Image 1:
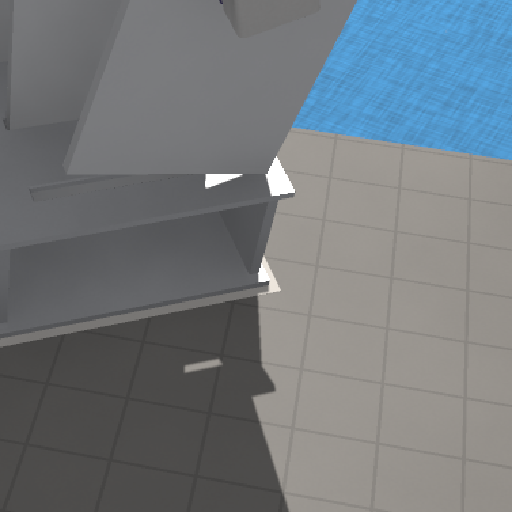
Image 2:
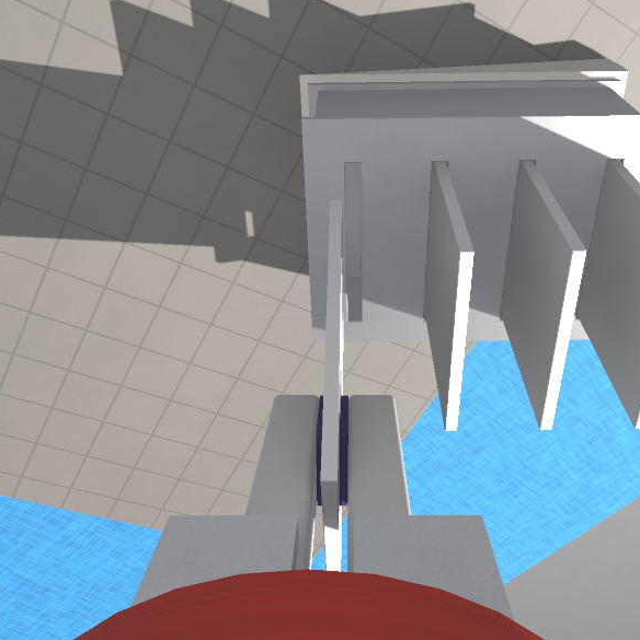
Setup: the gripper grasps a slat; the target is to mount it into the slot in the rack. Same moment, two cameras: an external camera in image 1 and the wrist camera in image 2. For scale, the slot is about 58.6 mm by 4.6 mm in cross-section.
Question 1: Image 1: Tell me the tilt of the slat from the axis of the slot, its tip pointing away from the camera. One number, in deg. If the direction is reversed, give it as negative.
-5
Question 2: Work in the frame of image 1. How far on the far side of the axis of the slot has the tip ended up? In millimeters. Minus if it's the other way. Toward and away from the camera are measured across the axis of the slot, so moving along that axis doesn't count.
-2.6
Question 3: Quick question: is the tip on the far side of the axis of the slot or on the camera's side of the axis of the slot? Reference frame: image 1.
camera's side
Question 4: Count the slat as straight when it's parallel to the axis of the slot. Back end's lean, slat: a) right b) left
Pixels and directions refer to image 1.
a
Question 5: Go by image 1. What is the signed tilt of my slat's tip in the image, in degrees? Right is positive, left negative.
-11°
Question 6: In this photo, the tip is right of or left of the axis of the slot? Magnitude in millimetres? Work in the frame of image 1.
right, 6.9 mm
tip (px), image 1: (167, 169)
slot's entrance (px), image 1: (140, 175)
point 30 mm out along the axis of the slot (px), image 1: (152, 89)
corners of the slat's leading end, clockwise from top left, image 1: (62, 165), (262, 165), (266, 174), (66, 175)
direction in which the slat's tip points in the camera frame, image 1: [-0.28, 0.63, 0.72]
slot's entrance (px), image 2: (353, 248)
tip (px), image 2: (337, 271)
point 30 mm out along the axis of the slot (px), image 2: (354, 297)
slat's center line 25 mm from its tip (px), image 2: (336, 328)
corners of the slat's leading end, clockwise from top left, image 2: (330, 199), (342, 199), (343, 331), (333, 331)
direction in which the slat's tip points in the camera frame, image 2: [0.00, -0.70, 0.72]
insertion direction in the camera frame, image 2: [0.00, -0.53, 0.85]
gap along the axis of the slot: 6.2 mm
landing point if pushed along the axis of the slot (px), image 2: (337, 261)
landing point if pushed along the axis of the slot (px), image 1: (165, 186)
